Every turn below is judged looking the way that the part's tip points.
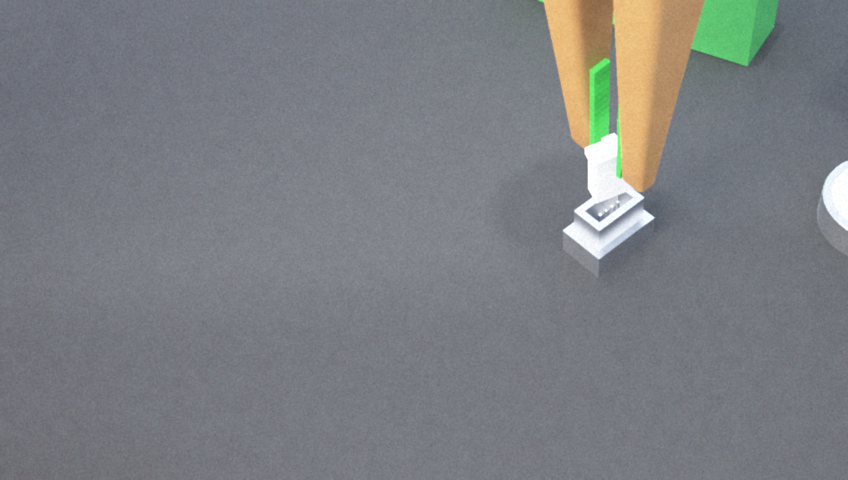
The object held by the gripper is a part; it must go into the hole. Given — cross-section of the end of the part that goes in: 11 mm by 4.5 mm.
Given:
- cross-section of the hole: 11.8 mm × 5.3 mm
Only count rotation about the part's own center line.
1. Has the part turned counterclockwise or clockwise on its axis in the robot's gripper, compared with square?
Clockwise
